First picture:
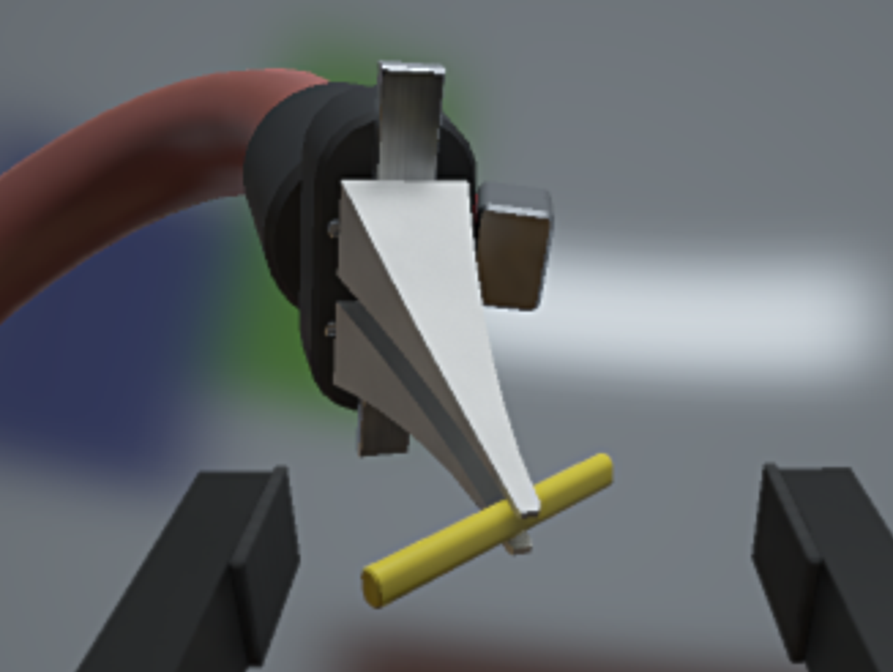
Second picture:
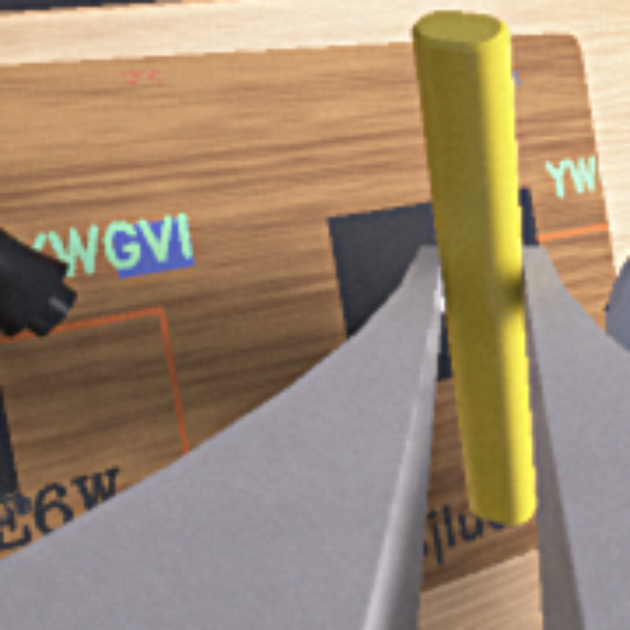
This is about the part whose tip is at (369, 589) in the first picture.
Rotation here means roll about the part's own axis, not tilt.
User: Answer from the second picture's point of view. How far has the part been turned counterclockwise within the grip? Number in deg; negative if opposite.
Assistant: -18

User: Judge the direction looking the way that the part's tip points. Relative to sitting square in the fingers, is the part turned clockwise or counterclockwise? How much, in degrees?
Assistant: Clockwise, 18°

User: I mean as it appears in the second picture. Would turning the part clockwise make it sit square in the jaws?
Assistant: No

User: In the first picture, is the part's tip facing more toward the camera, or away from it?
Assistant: Toward
